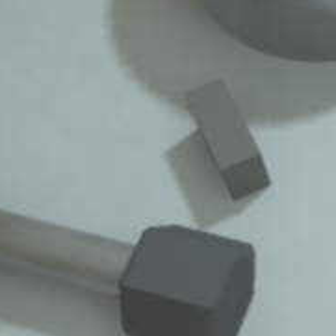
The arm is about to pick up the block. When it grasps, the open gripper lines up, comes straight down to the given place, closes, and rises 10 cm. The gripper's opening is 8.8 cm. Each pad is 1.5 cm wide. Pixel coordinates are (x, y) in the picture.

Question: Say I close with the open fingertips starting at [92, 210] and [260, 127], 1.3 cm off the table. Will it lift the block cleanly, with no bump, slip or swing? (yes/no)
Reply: yes
